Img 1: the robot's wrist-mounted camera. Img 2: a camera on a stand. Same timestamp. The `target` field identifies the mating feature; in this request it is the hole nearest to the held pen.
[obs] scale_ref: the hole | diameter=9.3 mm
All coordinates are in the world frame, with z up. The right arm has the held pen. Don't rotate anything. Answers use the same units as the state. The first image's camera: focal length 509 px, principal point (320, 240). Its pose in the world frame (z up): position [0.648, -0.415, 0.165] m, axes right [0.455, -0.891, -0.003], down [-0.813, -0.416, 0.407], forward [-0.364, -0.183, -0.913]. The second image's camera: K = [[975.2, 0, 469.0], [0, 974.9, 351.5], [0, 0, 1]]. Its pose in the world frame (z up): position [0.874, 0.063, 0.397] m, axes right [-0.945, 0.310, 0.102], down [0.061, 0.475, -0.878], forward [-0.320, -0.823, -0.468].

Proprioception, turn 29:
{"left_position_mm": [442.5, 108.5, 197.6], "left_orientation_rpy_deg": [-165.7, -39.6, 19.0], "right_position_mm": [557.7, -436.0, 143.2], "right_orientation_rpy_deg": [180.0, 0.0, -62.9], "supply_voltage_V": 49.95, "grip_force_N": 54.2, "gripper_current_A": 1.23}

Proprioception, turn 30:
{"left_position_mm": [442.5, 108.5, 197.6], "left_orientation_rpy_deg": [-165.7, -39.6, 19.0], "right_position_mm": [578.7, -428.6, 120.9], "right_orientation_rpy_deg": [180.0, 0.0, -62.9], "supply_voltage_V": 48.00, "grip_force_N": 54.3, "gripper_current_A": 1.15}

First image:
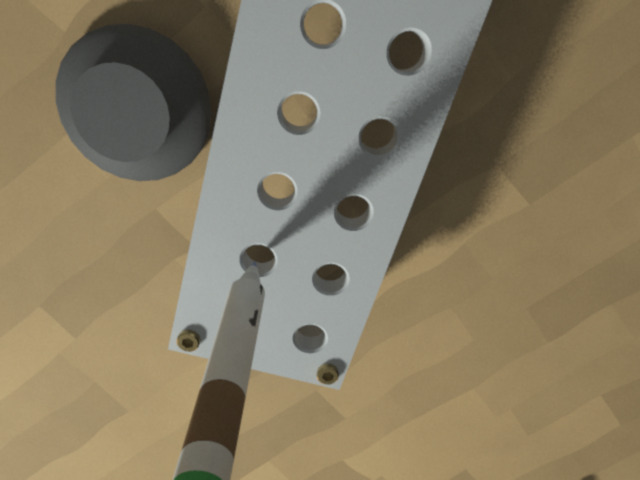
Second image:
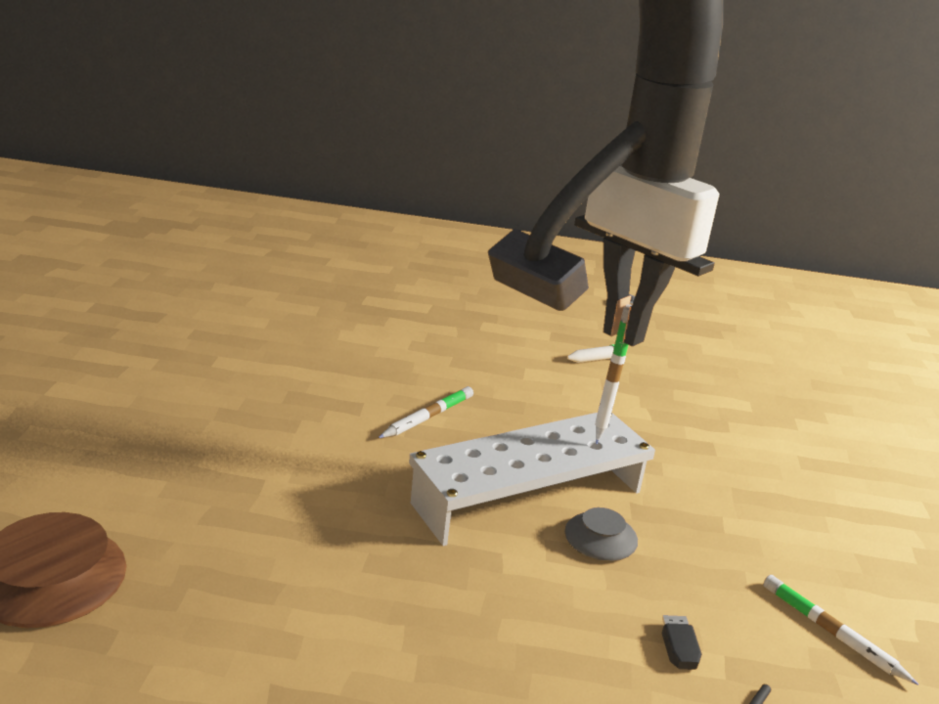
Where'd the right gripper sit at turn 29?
[557.7, -436.0, 143.2]
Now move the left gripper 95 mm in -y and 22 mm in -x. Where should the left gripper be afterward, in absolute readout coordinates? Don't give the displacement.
[420.5, 13.5, 197.6]
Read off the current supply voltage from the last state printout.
48.00 V
